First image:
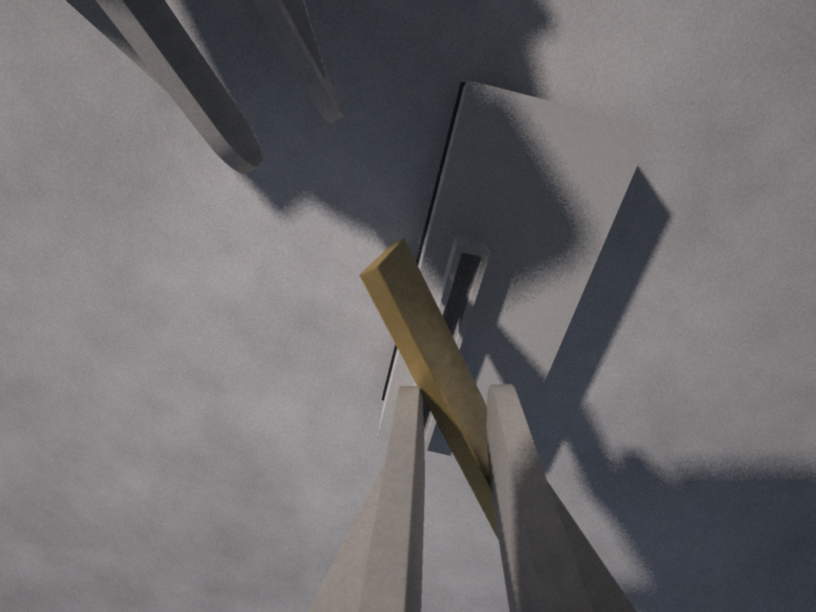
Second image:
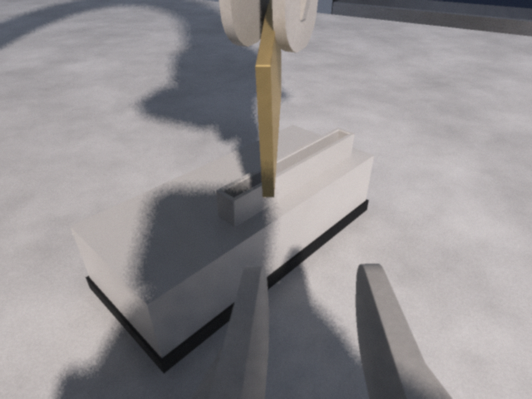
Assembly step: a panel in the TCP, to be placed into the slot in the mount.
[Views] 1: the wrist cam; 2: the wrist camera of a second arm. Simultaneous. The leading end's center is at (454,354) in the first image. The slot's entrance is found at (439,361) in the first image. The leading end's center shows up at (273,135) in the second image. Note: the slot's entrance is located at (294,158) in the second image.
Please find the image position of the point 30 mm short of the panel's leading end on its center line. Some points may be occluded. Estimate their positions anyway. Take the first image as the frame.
(454,413)
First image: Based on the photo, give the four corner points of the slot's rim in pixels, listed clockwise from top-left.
(462,252), (481,257), (421,450), (405,446)
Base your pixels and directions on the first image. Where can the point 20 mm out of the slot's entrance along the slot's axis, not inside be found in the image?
(439,402)
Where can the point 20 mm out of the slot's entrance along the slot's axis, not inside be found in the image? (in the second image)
(296,107)
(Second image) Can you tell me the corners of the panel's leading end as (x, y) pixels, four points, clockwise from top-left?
(273,91), (281,91), (274,197), (262,197)
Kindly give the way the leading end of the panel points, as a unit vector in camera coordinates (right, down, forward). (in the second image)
[0.03, 0.73, 0.68]
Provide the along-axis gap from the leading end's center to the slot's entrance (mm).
12.7 mm
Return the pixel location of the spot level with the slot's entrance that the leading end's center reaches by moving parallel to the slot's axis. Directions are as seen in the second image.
(273,166)
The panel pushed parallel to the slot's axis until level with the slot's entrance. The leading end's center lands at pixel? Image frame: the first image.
(453,332)
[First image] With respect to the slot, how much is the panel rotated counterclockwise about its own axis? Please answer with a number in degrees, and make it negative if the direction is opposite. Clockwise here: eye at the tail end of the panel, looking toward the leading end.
40
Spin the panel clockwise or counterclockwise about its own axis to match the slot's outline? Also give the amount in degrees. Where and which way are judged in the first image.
Clockwise, 40 degrees
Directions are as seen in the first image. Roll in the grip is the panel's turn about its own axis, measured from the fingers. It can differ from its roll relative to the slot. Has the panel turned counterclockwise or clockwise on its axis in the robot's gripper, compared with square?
Counterclockwise
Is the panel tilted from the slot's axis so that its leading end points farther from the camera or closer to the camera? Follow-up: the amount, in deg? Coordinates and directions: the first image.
Farther, 8 degrees
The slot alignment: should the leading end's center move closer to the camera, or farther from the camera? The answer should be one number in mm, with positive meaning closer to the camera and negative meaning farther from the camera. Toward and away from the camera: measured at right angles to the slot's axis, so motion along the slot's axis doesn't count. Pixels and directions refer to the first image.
-9.4
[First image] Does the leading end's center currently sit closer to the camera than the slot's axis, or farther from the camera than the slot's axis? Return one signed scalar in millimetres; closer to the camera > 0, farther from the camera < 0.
9.4
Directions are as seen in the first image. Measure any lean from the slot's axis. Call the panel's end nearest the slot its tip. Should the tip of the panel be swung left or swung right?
It should be swung left.
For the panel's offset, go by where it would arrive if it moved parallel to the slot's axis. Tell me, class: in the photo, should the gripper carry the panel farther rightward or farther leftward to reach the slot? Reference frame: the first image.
It should carry it farther leftward.
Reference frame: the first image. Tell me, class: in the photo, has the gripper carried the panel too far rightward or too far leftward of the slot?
It has carried it too far rightward.
